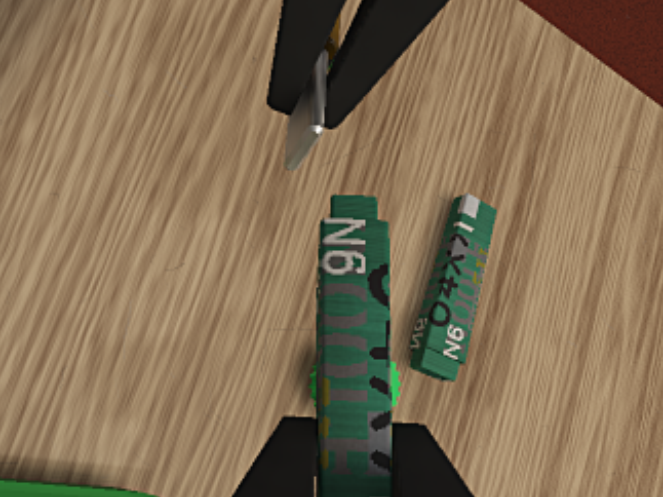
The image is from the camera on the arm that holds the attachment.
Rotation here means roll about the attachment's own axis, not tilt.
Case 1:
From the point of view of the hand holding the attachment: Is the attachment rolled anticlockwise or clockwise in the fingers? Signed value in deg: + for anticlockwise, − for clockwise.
0.0
